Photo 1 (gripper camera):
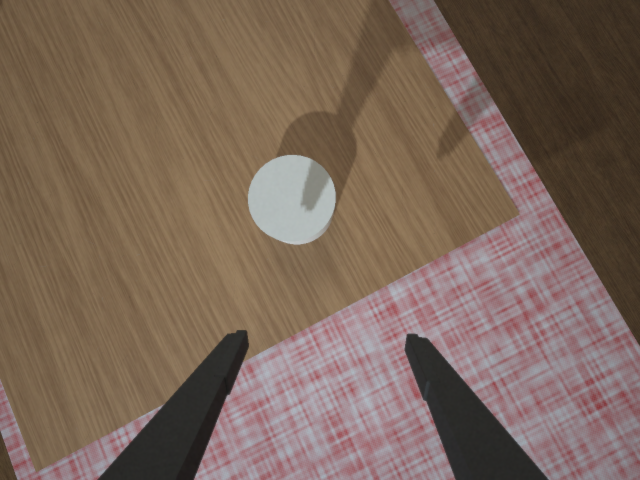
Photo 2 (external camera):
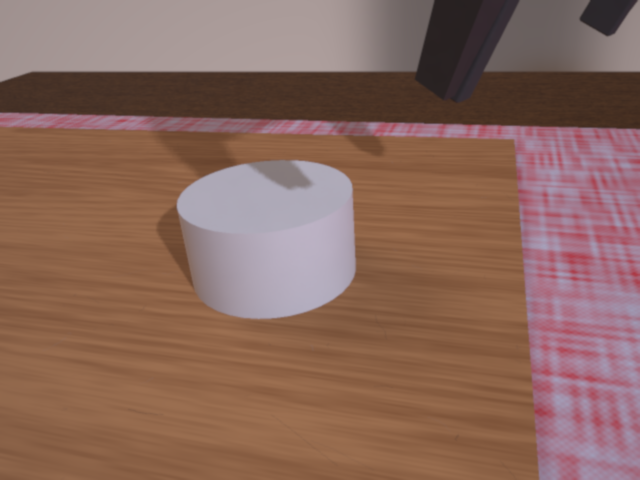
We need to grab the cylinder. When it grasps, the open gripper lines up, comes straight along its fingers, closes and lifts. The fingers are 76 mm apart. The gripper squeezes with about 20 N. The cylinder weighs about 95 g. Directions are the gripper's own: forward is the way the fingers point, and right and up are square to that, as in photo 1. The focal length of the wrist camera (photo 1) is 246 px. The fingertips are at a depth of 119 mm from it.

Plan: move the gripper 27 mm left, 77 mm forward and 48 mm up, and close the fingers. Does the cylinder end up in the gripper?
No

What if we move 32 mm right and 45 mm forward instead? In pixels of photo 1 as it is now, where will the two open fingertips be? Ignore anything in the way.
(317, 289) and (434, 291)

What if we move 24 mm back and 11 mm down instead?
(233, 399) and (419, 405)

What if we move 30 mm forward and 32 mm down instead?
(267, 344) and (385, 347)

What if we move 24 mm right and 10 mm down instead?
(298, 355) and (452, 359)

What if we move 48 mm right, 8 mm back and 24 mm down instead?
(347, 391) and (506, 396)

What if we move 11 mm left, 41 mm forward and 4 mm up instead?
(250, 287) and (369, 288)
